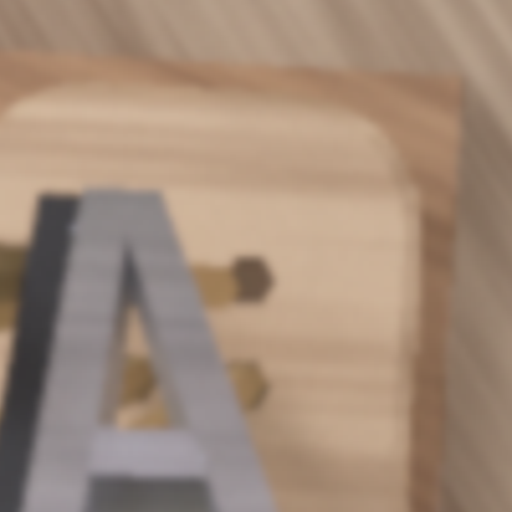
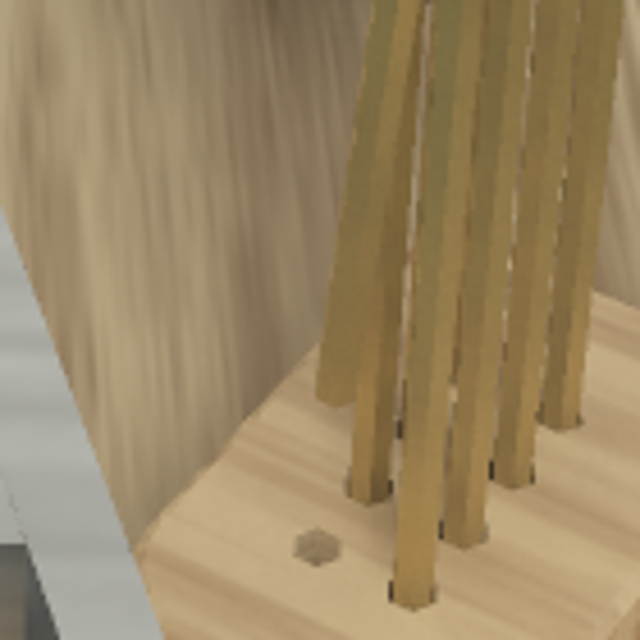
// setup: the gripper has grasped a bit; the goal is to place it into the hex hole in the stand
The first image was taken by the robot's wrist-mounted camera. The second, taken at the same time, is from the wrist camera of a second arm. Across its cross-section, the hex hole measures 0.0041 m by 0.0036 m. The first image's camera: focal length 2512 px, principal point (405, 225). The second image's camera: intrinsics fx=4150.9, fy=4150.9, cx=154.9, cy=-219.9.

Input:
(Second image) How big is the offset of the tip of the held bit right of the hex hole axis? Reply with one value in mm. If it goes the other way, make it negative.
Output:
0.6

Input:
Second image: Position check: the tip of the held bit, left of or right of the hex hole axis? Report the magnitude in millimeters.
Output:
Right, 0.6 mm

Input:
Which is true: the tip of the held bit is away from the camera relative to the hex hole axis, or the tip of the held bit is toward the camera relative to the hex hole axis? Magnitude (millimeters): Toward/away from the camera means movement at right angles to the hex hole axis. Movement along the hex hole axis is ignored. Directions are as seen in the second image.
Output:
Toward, 0.2 mm

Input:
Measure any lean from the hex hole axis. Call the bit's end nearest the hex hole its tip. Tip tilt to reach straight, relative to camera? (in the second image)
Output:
5° toward the camera.

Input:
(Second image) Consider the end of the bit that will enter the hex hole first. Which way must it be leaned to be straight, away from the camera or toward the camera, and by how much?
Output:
Toward the camera, 5°
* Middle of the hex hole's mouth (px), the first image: (249, 280)
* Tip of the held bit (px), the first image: (214, 288)
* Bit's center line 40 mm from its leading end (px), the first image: (53, 277)
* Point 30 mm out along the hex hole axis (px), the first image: (197, 296)
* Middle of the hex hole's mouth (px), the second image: (317, 547)
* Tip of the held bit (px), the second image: (334, 393)
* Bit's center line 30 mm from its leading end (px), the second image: (380, 101)
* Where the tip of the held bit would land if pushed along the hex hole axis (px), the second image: (324, 550)
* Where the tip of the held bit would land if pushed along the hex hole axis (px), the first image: (240, 280)

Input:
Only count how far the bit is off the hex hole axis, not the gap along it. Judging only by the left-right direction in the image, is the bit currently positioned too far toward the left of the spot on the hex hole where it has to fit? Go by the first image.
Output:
Yes

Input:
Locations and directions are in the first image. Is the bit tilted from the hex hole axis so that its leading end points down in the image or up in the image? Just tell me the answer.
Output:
Down

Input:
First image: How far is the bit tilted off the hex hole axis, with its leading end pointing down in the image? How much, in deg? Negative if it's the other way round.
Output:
3
